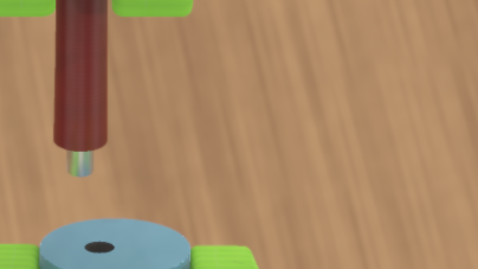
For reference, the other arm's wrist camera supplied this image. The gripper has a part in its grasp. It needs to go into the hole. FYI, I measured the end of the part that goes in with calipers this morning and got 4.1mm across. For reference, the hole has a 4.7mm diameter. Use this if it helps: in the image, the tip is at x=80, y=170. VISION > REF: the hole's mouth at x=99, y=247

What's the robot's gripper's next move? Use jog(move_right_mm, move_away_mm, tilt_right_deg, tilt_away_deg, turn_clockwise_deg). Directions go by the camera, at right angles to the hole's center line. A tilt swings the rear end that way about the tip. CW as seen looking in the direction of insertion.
jog(2.9, 0.0, -1, 9, 0)
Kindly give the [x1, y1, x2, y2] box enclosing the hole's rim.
[84, 241, 114, 253]
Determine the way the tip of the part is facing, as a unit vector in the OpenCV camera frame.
[-0.03, 0.85, 0.52]
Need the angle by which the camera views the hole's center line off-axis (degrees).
67
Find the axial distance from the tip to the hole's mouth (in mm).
12
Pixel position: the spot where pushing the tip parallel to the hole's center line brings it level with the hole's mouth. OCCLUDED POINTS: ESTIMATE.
x=80, y=247
